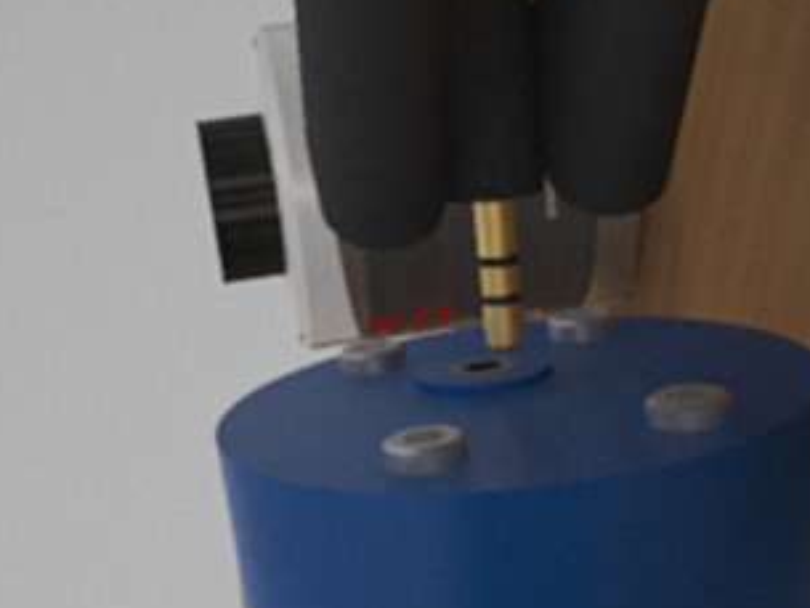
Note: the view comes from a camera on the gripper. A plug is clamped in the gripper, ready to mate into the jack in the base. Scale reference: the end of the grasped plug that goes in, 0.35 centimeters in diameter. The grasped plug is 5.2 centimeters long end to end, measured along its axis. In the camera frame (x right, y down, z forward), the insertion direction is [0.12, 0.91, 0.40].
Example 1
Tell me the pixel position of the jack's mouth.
(483, 366)
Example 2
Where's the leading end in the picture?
(505, 346)
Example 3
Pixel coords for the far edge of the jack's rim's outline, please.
(482, 361)
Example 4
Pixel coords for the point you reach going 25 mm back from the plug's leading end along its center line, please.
(482, 63)
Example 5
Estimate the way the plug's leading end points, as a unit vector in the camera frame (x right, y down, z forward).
[0.11, 0.90, 0.41]
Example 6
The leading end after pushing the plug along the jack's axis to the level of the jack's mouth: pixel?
(508, 372)
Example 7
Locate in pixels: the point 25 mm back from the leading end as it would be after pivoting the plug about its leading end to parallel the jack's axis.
(479, 63)
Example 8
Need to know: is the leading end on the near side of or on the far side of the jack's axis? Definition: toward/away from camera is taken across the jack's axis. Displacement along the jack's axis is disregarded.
Near side
